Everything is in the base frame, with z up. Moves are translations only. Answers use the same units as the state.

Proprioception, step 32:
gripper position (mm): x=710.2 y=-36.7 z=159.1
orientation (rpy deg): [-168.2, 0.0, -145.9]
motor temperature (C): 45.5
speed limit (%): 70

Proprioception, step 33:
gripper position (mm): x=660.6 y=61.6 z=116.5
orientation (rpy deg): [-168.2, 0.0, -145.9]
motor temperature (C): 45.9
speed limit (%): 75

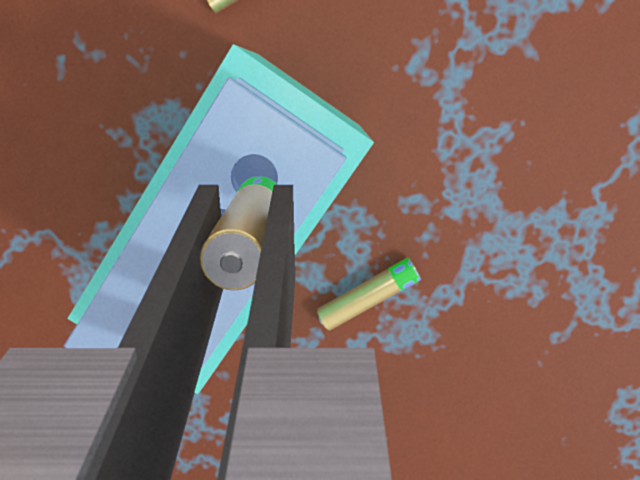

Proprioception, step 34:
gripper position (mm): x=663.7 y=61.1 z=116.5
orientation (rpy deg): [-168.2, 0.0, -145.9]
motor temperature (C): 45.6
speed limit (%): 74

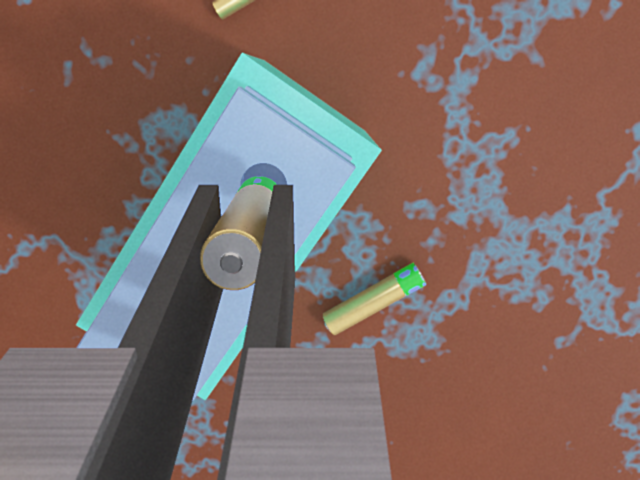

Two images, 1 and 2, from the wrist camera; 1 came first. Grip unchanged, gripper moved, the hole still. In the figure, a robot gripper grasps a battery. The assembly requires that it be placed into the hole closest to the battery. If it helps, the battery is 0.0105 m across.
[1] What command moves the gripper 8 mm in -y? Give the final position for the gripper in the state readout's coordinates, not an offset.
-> x=663.7 y=53.1 z=116.5
